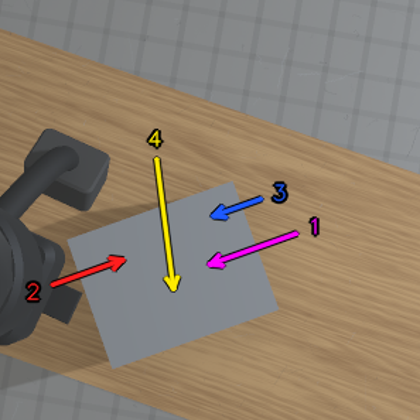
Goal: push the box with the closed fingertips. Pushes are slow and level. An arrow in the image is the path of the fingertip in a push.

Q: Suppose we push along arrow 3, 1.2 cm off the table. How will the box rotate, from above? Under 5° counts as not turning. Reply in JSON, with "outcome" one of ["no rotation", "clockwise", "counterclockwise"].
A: {"outcome": "counterclockwise"}
